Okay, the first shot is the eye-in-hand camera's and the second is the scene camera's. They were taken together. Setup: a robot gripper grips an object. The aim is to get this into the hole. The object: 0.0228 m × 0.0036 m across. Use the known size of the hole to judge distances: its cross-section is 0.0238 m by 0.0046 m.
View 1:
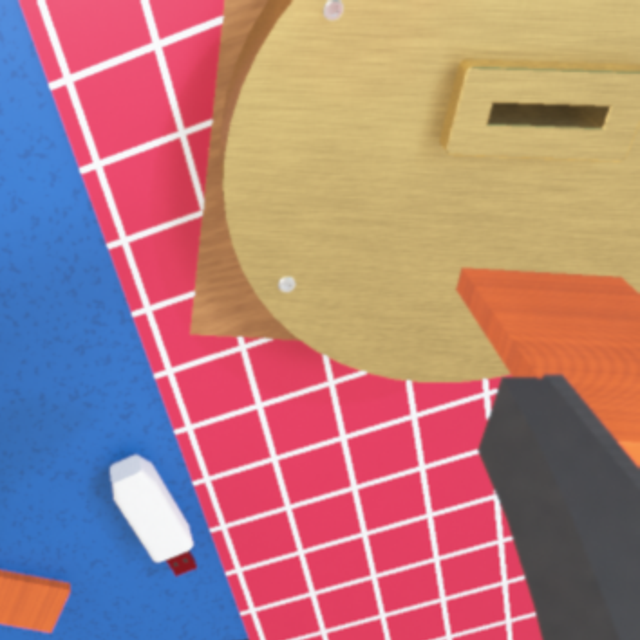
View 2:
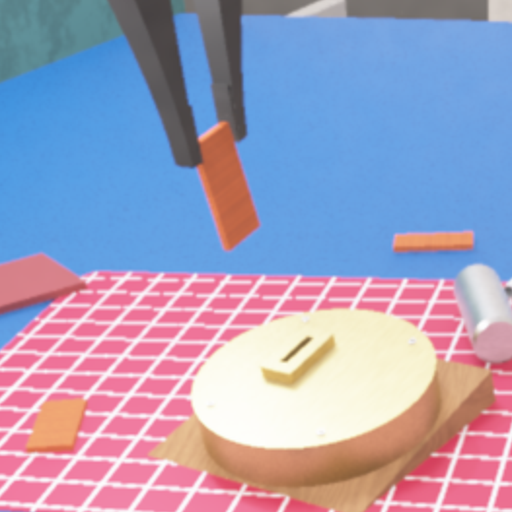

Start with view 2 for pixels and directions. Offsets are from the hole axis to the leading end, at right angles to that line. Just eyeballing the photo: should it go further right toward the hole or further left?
It should go further right.
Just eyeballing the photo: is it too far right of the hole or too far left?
It's too far left.
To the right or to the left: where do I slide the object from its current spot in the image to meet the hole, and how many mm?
To the right, 14 mm
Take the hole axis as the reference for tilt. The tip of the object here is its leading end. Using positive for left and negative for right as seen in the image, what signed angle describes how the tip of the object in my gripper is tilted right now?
-5°
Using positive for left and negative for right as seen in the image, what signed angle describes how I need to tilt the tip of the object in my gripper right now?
5°
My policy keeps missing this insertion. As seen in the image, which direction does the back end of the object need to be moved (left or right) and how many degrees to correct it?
Right, 5 degrees
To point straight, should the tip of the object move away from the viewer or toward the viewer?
away
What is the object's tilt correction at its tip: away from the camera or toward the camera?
The tip needs 2° away from the camera.
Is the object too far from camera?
No
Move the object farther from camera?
Yes
